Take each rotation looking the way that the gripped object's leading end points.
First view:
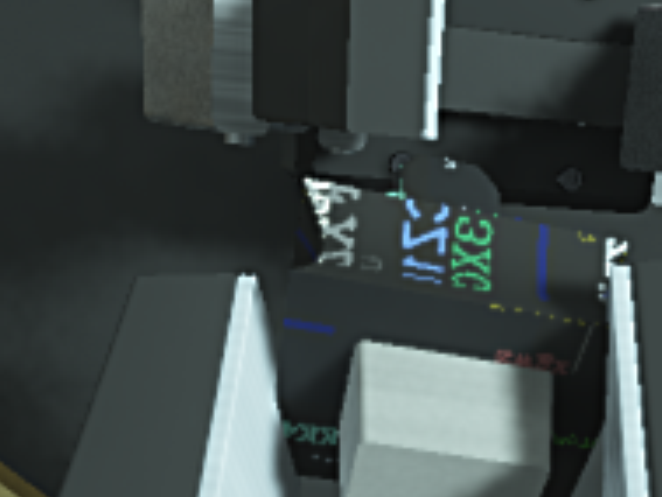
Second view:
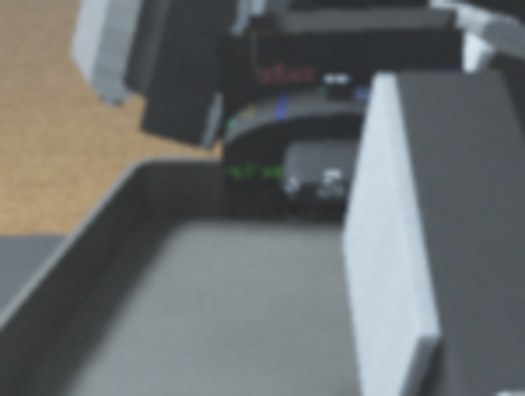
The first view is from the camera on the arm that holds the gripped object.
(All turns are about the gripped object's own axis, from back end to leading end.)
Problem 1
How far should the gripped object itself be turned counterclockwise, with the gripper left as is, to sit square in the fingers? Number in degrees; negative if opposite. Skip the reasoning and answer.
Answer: 16
